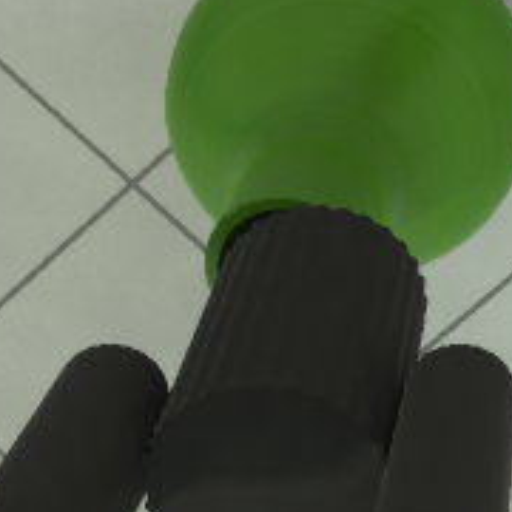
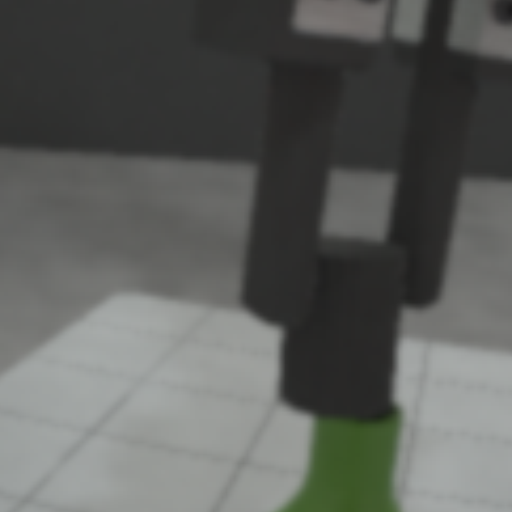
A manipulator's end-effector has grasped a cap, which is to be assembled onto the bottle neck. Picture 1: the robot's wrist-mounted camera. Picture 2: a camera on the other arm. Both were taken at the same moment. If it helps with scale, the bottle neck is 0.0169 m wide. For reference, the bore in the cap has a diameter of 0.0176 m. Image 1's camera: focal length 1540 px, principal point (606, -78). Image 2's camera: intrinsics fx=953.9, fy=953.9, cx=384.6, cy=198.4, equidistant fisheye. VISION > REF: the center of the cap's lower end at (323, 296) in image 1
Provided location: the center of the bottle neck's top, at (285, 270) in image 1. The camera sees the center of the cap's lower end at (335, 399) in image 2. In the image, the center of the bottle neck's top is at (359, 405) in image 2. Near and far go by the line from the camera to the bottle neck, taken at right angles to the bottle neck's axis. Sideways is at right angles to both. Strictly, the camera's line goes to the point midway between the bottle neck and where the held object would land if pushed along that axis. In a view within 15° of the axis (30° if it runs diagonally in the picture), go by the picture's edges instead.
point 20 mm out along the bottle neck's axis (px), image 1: (241, 378)
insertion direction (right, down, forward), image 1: [0.00, -0.28, 0.96]
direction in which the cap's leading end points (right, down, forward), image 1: [-0.01, -0.34, 0.94]
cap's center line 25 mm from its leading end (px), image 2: (345, 267)
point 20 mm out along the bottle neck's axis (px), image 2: (373, 303)
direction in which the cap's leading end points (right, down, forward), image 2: [-0.08, 0.99, 0.13]
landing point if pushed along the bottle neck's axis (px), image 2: (335, 403)
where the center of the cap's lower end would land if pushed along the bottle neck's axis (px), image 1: (324, 292)
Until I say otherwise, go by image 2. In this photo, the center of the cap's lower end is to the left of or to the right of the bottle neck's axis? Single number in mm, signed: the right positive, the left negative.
-5
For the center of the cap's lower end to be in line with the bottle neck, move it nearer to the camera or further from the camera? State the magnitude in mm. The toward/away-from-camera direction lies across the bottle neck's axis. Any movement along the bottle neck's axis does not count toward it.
further, 1 mm
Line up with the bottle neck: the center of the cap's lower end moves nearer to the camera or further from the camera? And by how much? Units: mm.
further, 1 mm
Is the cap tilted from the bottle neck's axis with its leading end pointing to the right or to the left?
right
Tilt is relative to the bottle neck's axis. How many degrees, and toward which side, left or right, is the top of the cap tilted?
3 degrees, left
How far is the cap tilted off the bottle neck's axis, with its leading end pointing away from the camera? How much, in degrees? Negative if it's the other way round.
-3
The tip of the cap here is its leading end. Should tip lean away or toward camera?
away
